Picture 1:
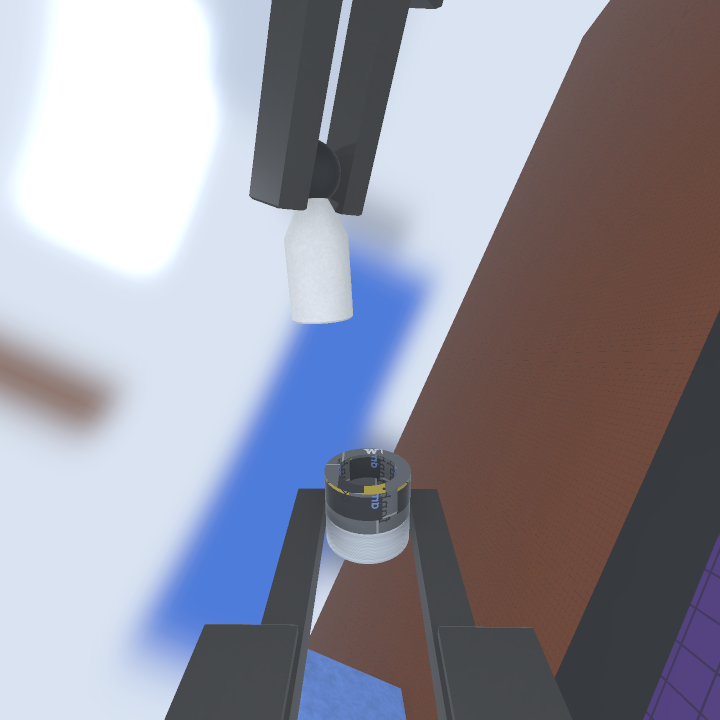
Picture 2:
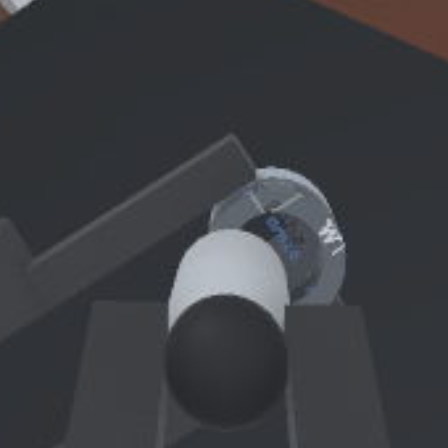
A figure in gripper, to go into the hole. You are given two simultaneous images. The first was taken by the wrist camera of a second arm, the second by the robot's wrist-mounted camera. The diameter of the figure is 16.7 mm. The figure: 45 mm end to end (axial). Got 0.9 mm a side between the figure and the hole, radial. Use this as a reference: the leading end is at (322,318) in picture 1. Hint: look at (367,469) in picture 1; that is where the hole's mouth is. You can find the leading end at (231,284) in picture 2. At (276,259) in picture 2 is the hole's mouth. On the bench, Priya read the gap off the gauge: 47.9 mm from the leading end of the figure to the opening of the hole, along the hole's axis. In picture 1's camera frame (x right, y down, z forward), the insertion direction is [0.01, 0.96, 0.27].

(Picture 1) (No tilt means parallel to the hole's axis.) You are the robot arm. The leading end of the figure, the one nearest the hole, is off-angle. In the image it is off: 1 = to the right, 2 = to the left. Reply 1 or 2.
1
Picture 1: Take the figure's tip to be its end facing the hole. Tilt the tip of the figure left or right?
Left
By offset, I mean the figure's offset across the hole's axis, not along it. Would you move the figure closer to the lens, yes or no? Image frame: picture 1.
No
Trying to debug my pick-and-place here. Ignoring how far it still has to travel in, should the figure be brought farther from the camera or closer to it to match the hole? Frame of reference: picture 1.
Farther
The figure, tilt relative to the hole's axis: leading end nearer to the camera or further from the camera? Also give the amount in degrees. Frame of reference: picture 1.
0.8° nearer
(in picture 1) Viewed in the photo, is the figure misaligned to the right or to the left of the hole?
Left
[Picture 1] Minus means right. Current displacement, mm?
12.3 mm
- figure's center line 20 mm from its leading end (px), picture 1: (316,243)
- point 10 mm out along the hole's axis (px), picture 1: (367,440)
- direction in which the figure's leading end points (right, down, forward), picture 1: [0.06, 0.96, 0.26]
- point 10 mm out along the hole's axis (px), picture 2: (278,273)
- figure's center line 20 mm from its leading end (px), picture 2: (229,320)
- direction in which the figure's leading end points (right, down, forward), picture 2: [0.08, 0.07, 0.99]
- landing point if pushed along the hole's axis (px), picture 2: (231,213)
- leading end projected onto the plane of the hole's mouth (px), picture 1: (327,473)
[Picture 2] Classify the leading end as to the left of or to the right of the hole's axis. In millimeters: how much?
8.8 mm left
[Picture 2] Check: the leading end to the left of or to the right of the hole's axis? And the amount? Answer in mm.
8.8 mm left
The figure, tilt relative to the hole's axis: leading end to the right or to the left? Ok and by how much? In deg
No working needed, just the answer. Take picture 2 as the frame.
1.1° right
